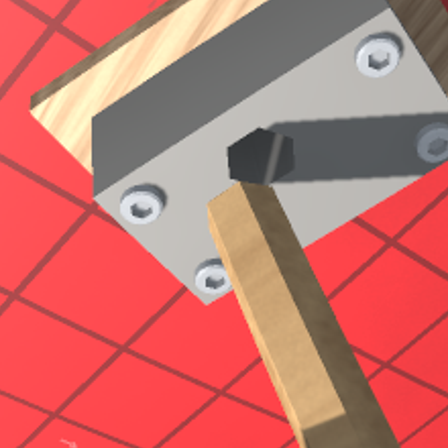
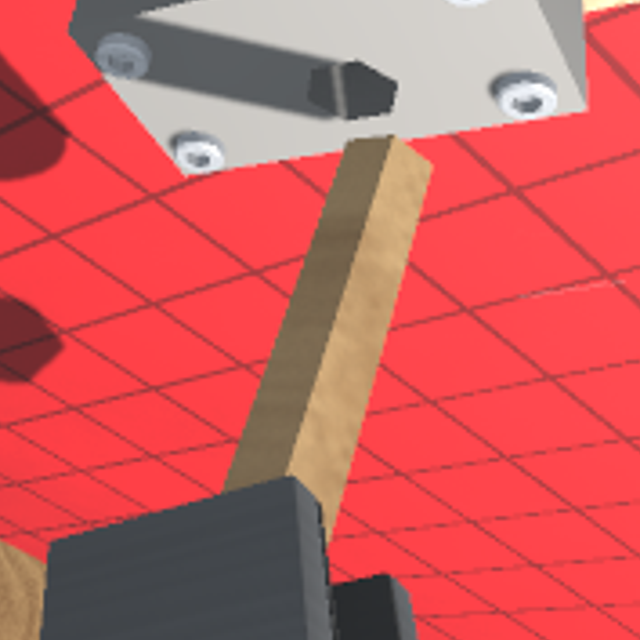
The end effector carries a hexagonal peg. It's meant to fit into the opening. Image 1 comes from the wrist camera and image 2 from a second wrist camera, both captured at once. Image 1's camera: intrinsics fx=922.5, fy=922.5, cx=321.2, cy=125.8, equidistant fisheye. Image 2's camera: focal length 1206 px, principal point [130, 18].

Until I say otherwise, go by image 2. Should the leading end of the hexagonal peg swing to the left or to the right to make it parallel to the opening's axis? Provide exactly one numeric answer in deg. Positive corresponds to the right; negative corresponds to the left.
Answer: -9
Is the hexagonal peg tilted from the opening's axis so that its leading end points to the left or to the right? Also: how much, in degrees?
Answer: Right, 9°
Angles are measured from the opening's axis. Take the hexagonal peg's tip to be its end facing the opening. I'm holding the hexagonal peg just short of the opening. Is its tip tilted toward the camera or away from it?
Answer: Away from the camera.
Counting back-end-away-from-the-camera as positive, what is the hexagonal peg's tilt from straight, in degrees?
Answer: -10 degrees
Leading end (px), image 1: [239, 205]
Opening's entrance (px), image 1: [261, 158]
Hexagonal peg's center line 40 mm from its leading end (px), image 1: [341, 432]
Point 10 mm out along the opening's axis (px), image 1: [271, 197]
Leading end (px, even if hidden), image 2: [386, 167]
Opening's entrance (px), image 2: [351, 91]
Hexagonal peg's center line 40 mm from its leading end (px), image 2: [294, 458]
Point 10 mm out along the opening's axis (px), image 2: [344, 157]
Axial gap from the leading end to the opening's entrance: 10.5 mm
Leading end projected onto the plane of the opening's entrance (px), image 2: [392, 96]
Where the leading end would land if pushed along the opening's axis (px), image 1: [230, 164]
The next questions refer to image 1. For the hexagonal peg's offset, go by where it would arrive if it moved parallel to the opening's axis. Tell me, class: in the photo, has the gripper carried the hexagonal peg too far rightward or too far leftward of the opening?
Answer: It has carried it too far leftward.
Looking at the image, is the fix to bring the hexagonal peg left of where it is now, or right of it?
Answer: The fix is to bring it right.
